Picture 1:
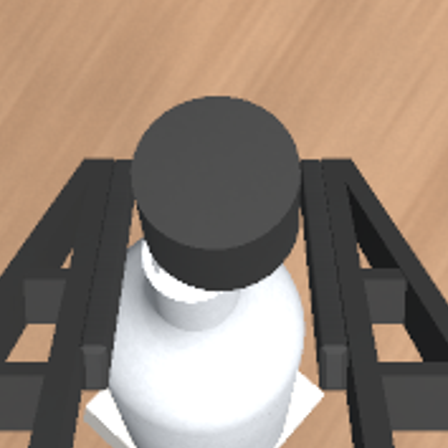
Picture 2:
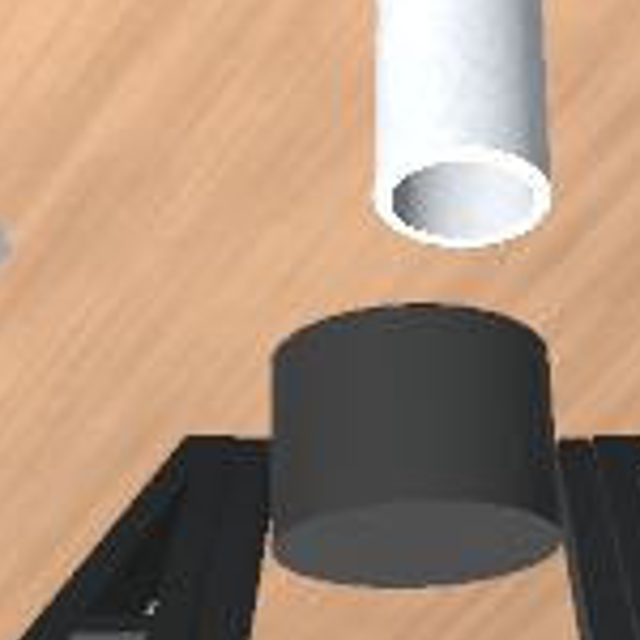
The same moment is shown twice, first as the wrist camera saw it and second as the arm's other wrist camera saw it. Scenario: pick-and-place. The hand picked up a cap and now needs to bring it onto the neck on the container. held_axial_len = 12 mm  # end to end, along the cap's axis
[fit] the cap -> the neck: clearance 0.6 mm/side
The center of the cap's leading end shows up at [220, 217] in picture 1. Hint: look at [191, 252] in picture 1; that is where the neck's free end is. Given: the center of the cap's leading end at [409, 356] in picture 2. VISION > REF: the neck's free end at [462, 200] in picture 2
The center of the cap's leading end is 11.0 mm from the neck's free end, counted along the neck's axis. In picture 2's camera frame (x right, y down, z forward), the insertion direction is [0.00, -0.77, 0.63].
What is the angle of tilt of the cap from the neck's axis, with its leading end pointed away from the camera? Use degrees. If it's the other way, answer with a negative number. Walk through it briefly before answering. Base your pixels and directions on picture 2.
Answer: If it were straight, the cap would be seen about 61° from end-on
It's seen about 68° from end-on
Its rear end leans 68 - 61 = 7° farther from the camera, so its leading end points closer to the camera
=> -7
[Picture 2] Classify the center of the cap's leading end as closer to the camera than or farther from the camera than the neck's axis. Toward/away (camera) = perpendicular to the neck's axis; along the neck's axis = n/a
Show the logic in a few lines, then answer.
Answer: Picture 2: leading end at [409, 356], neck at [462, 200]
Picture 1: leading end at [220, 217], neck at [191, 252]
Let g be the gap along the axis, d the offset away from picture 2's camera, and s the offset to the right in picture 2
s ≈ -3.5 mm
In picture 2 it looks 9.7 mm out along the axis: 0.84 g + 0.54 d + 0.01 s = 9.7
In picture 1 it looks 3.5 mm out along the axis: 0.26 g + 0.96 d + 0.09 s = 3.5
Solving: g = 10.9 mm, d = 1.0 mm
=> farther
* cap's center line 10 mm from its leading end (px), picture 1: [216, 179]
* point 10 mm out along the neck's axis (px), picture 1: [189, 228]
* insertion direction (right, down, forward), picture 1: [0.00, 0.36, 0.93]
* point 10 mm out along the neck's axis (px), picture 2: [465, 334]
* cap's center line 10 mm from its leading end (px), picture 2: [415, 512]
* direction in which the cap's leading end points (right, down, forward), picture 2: [-0.04, -0.85, 0.53]
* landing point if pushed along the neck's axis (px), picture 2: [409, 208]
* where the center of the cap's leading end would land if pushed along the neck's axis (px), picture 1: [221, 244]
